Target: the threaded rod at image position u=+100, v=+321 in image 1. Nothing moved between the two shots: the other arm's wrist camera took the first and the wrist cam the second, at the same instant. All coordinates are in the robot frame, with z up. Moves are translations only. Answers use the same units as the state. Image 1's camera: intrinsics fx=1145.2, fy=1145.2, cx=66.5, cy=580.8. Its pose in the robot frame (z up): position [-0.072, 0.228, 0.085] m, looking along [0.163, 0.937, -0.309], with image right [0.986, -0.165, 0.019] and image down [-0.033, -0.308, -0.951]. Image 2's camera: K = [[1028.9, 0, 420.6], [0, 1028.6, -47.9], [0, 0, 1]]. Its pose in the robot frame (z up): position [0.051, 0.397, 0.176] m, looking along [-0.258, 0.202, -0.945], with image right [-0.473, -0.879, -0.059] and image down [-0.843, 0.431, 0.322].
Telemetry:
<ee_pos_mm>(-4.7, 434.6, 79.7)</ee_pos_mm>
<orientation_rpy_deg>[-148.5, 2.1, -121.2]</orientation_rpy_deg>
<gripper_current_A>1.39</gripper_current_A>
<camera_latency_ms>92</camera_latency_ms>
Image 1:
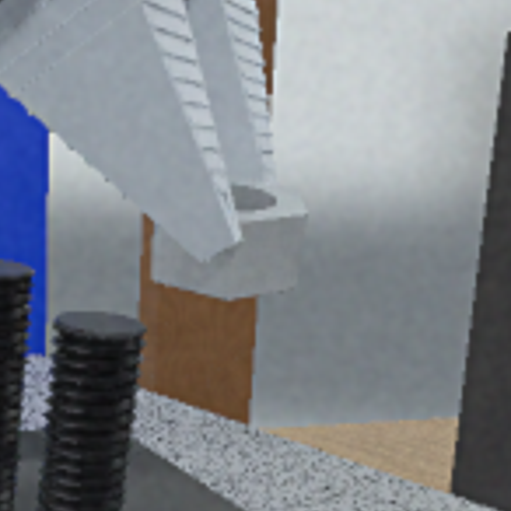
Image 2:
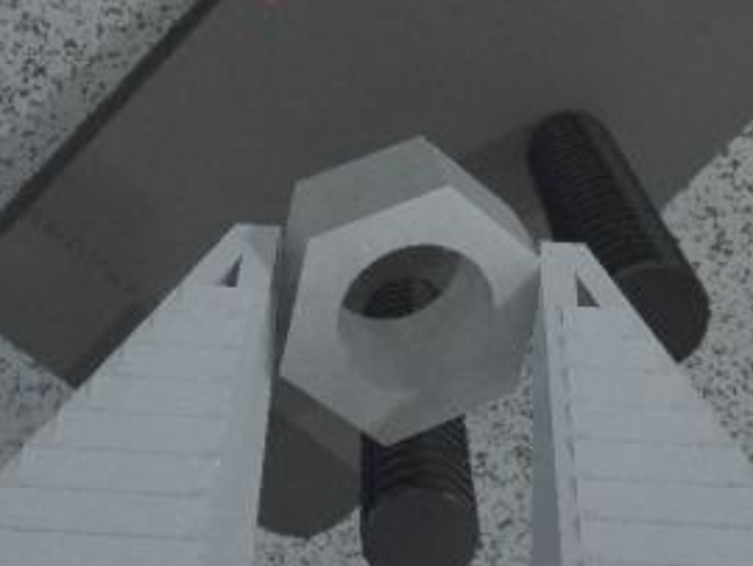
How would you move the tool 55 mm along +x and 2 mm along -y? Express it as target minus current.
(55.0, -2.0, 0.0)
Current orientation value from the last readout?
[-148.5, 2.1, -121.2]
